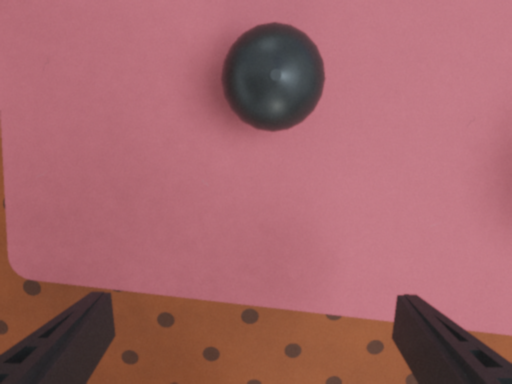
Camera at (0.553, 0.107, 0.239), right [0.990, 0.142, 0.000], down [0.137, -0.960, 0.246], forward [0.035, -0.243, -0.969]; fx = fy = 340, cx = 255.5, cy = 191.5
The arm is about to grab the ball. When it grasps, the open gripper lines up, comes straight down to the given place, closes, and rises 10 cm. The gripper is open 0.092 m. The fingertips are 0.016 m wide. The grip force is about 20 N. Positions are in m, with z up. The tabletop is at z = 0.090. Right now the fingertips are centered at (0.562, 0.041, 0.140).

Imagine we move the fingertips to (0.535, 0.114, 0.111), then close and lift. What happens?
It's held firmly, and lifts cleanly.

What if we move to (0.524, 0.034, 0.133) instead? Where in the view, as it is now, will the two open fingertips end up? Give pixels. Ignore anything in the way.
(14, 304) and (276, 306)

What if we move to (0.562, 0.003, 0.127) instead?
(124, 378) and (358, 380)
